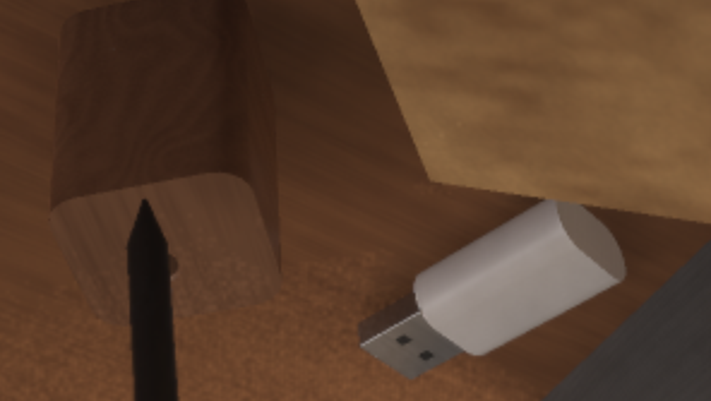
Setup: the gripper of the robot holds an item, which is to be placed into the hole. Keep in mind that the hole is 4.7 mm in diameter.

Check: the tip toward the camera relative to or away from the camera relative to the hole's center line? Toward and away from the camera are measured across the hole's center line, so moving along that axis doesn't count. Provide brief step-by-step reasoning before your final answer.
Tip at (144, 200), hole at (158, 268)
Gap along the axis ≈ 4.4 mm
Pushed straight in, it lands at (145, 169)
Its miss has a component of 98.1 px toward the camera
Scale that way ≈ 6.22 px/mm
Offset = 98.1 / 6.22 = 15.8 mm
Final answer: Toward

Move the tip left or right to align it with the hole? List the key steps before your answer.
Tip at (144, 200), hole at (158, 268)
Gap along the axis ≈ 4.4 mm
Pushed straight in, it lands at (145, 169)
Its miss has a component of 14.1 px left
Scale that way ≈ 9.16 px/mm
Offset = 14.1 / 9.16 = 1.5 mm
Final answer: Right

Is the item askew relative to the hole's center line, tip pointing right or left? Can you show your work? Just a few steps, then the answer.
Tip at (144, 200)
20 mm back along its center line: (153, 353)
If it were straight, that would be at (142, 355)
The difference has a component of 11.5 px right
At about 10.36 px/mm, that's 11.5 / 10.36 = 1.1 mm
Its back end leans asin(1.1 / 20) = 3° that way, so its tip points left
Final answer: Left
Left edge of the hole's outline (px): (137, 267)
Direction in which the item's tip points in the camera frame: [-0.06, -0.84, 0.53]
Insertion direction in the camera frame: [0.00, -0.85, 0.52]
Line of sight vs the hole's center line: 50°
